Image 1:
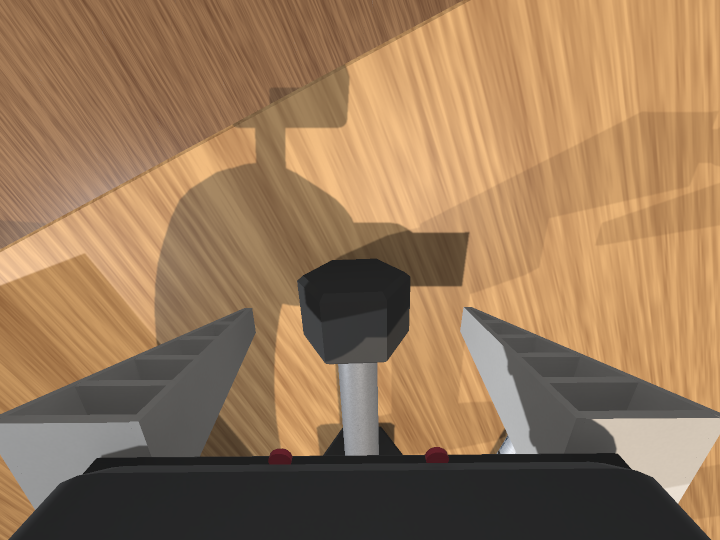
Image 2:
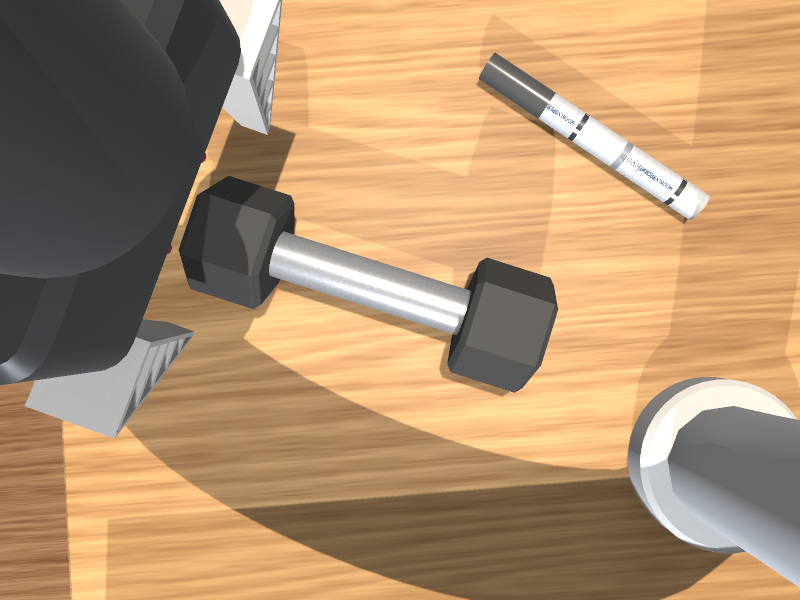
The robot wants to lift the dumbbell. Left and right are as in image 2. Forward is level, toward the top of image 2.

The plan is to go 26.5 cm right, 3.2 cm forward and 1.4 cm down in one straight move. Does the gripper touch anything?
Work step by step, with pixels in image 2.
Path of the gripper's tip: (217, 227) to (754, 168)
Height above the table: 5.1 cm to 3.6 cm
After 13.3 cm, a finger hits the dumbbell at (473, 298).
Answer: Yes.
